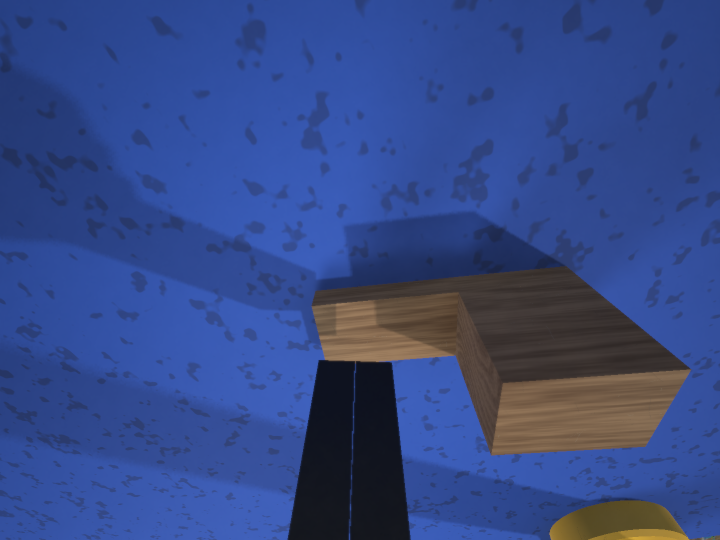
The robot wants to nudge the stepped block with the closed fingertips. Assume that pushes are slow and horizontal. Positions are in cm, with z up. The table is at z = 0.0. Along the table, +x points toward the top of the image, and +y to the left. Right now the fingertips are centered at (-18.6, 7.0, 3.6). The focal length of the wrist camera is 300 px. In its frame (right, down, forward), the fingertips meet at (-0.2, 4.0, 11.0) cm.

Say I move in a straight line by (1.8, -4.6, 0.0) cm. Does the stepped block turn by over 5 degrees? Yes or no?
Yes

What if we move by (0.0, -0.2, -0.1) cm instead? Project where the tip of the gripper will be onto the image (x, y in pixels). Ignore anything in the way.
(361, 377)

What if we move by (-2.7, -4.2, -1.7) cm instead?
(447, 391)
